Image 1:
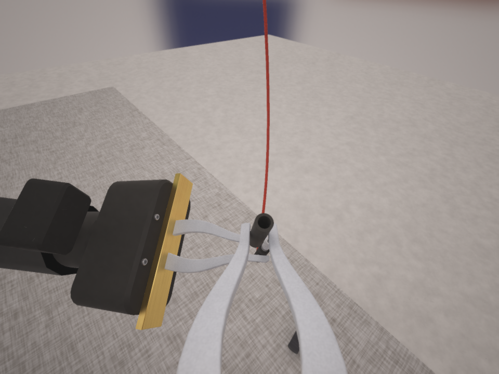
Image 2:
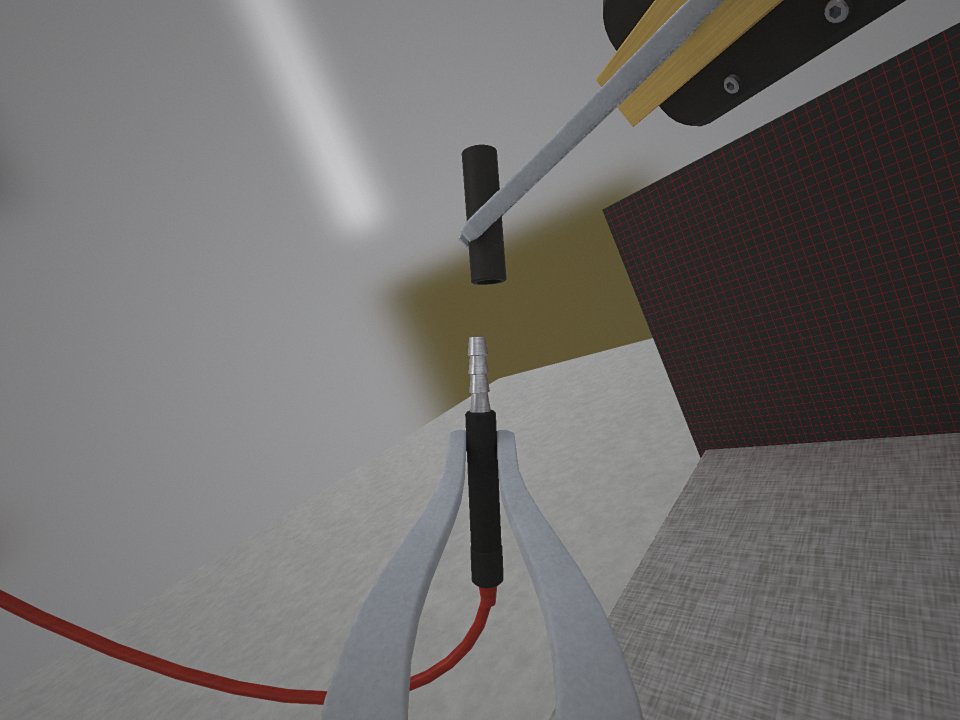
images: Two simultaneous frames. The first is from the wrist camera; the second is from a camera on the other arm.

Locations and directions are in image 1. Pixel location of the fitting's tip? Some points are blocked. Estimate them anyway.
x=269, y=241
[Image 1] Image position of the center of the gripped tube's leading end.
x=255, y=240
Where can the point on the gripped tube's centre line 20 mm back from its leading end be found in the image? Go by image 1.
x=260, y=229
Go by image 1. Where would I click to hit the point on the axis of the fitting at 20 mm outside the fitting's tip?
x=275, y=232
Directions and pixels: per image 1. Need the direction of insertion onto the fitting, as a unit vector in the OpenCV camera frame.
[-0.08, 0.43, 0.90]
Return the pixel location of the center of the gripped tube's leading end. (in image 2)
x=488, y=281
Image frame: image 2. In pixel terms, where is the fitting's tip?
x=477, y=337
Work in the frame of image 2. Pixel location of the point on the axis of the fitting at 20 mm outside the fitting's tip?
x=474, y=261
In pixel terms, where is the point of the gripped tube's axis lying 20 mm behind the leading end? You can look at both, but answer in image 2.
x=482, y=199
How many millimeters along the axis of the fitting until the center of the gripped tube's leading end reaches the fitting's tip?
13.0 mm
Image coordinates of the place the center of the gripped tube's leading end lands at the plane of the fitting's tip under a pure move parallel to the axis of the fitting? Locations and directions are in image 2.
x=491, y=335
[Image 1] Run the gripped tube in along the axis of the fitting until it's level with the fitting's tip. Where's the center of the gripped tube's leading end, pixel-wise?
x=253, y=244
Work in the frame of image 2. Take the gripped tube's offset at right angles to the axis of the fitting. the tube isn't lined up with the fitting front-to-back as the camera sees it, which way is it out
forward, toward the camera
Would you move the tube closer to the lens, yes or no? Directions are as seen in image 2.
No
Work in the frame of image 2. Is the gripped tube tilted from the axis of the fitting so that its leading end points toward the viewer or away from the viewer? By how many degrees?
1° toward
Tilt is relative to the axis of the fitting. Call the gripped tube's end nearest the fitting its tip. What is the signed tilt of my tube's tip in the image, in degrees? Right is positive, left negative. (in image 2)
2°
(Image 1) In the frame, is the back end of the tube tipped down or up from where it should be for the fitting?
up
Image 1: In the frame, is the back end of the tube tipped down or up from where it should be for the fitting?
up
